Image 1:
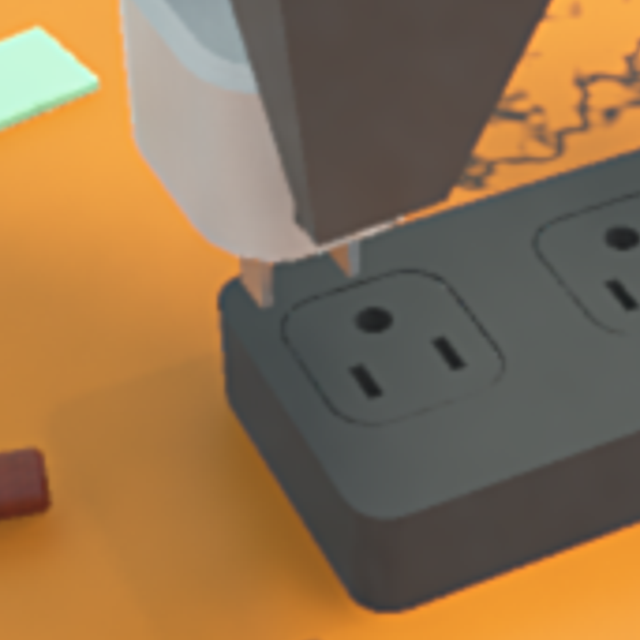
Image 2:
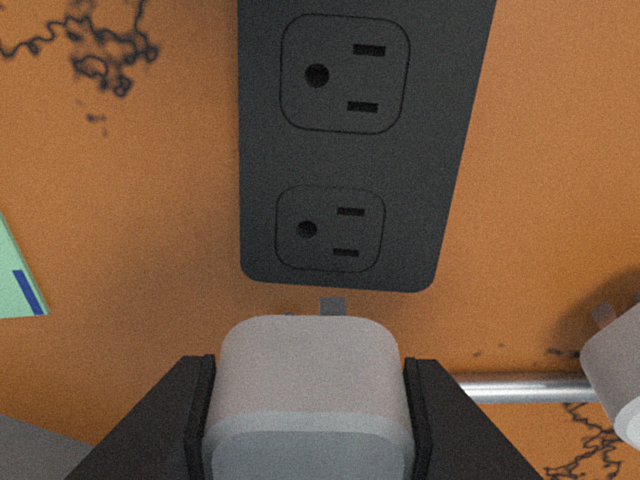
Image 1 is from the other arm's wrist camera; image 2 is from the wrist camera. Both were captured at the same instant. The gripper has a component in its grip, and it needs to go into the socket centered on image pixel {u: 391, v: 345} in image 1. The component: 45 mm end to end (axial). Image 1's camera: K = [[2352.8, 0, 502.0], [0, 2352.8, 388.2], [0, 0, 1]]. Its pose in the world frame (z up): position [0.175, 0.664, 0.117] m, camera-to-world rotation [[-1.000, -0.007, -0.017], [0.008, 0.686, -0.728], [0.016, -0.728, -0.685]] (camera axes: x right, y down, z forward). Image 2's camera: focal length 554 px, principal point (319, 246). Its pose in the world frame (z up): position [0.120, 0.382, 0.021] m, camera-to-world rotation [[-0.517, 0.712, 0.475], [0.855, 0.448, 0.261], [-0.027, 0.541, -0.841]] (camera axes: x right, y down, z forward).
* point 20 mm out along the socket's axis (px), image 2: (327, 275)

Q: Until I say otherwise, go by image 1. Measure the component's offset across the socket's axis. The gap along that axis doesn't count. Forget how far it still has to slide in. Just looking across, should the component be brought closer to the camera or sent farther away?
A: farther away

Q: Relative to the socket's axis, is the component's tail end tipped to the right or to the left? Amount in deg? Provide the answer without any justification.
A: 1° right
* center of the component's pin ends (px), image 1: (282, 256)
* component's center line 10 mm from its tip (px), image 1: (280, 198)
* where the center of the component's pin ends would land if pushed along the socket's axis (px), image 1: (289, 361)
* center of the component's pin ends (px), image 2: (310, 318)
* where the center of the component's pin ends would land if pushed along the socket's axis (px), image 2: (313, 273)
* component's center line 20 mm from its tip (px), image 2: (309, 377)

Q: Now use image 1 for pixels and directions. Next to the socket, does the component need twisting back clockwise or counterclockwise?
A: clockwise
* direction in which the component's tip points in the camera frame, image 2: [0.00, -0.54, 0.84]
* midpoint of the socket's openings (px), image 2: (329, 231)
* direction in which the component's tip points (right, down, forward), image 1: [-0.03, 0.71, 0.70]
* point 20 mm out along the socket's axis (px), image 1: (389, 234)
